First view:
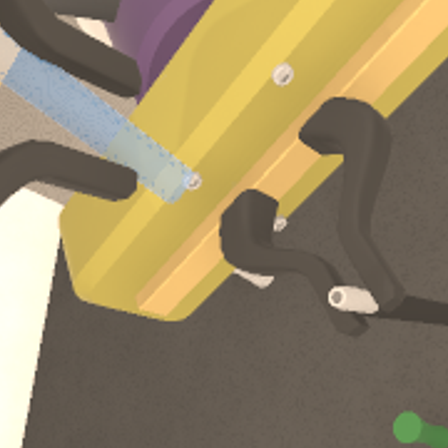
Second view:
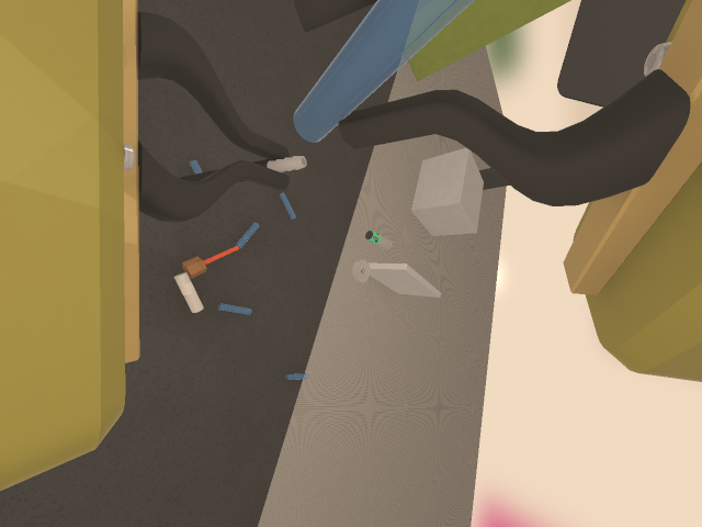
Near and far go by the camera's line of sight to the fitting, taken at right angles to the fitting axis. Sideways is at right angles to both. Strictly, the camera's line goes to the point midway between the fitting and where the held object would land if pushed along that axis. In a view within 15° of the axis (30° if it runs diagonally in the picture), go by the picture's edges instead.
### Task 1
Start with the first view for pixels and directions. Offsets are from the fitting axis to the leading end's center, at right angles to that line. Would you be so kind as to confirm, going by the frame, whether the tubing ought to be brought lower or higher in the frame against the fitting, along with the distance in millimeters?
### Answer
Lower, 13.0 mm

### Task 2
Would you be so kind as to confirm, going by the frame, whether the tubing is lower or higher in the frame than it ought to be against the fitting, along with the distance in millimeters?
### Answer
Higher, 13.0 mm

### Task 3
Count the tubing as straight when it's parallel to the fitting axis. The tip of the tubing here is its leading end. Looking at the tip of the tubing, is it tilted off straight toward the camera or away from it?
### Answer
Toward

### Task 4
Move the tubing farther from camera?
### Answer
No

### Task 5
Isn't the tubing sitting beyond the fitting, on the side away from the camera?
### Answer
Yes

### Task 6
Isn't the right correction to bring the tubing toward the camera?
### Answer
Yes

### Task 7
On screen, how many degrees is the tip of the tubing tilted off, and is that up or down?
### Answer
20°, down

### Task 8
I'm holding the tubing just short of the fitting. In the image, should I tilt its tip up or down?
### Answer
Up

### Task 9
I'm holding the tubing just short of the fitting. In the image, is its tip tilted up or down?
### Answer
Down
